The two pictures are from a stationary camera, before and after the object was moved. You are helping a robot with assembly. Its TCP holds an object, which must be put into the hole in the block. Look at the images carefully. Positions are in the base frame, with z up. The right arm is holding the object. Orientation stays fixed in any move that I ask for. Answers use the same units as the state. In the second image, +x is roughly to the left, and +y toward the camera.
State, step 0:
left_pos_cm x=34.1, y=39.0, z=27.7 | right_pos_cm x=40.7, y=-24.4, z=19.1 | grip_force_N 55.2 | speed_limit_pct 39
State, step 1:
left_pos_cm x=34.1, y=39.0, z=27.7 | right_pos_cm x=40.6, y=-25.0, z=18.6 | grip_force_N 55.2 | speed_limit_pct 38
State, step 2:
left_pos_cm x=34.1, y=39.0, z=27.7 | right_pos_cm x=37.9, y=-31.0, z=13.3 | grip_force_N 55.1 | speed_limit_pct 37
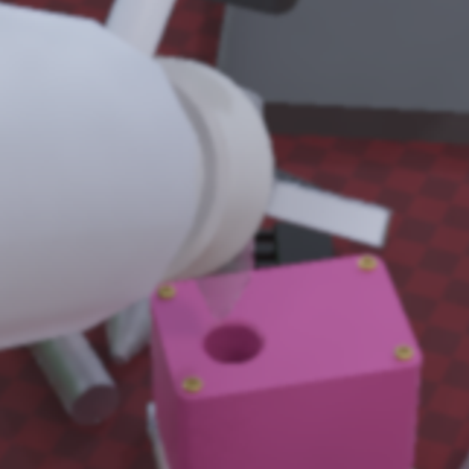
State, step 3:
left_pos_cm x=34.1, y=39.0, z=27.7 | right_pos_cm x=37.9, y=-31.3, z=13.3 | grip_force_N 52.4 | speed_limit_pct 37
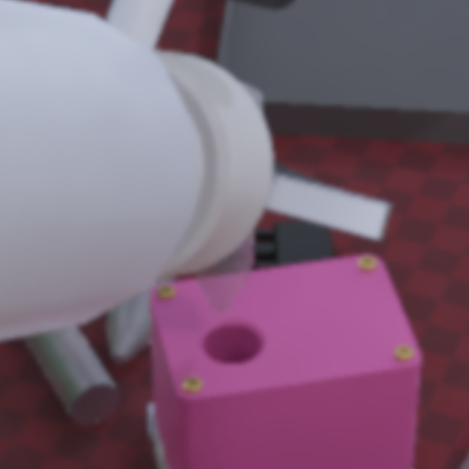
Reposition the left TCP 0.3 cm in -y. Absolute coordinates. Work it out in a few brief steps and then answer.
Now at x=34.1, y=39.0, z=27.7
Move by x=0.0, y=-0.3, z=0.0
x: 34.1 + 0.0 = 34.1
y: 39.0 - 0.3 = 38.7
z: 27.7 + 0.0 = 27.7
Answer: x=34.1, y=38.7, z=27.7
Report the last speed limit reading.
37%
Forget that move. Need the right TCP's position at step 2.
x=37.9, y=-31.0, z=13.3
